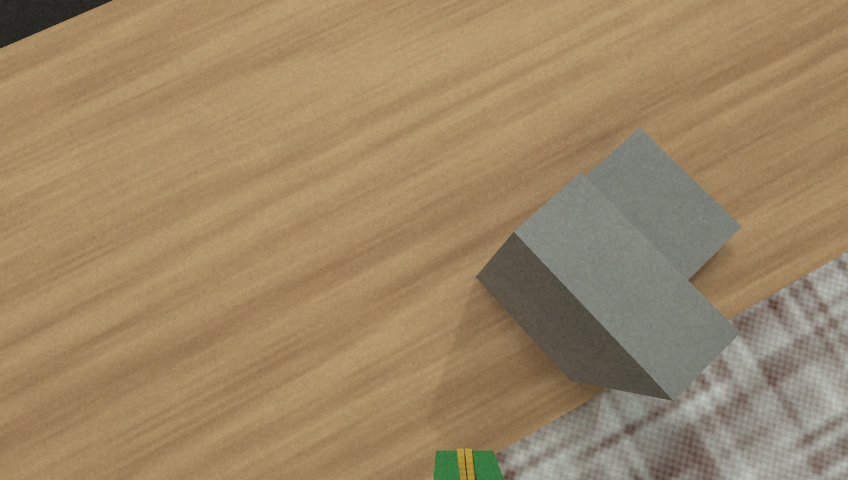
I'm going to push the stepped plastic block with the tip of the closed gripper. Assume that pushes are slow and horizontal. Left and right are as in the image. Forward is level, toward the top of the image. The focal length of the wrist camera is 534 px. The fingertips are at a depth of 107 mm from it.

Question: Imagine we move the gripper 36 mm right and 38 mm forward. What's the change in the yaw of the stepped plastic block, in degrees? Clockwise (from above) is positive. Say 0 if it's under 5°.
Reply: 0

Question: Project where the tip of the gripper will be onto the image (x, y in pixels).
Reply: [628, 275]
